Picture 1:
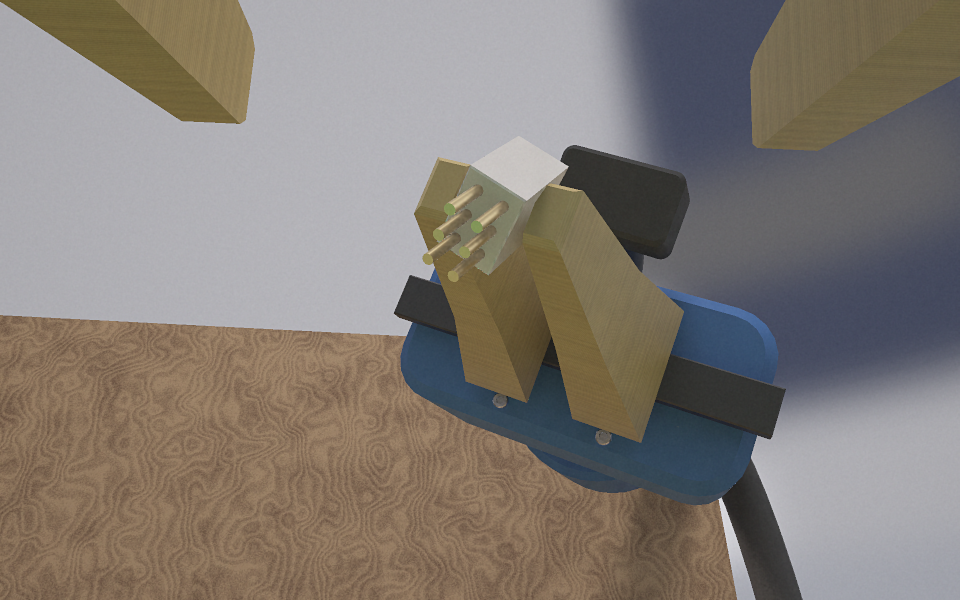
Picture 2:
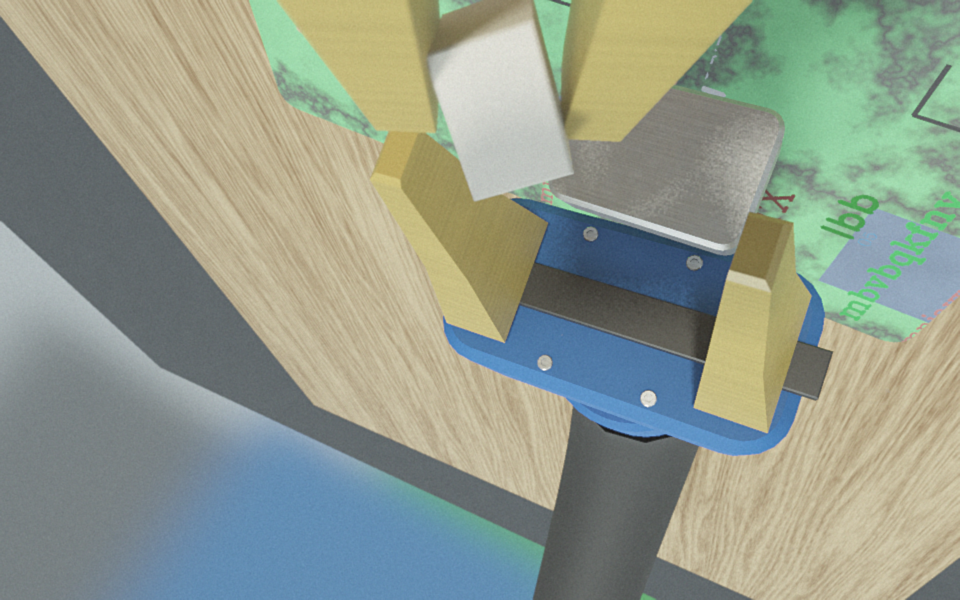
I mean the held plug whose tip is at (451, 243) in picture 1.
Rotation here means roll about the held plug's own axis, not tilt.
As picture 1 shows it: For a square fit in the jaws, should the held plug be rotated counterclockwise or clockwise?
Counterclockwise
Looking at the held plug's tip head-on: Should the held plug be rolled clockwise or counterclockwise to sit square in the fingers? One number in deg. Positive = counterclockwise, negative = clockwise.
20
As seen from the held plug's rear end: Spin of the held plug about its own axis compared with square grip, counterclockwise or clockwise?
Counterclockwise
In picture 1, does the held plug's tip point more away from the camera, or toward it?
Toward
